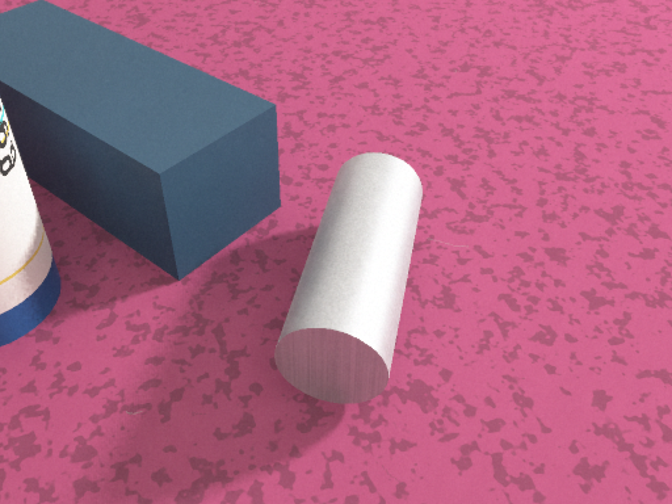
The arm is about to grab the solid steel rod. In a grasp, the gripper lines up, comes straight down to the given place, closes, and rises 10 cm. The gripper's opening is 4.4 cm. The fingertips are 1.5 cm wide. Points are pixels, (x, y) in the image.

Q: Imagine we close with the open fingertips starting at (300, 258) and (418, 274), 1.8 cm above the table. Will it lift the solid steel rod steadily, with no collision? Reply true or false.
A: true
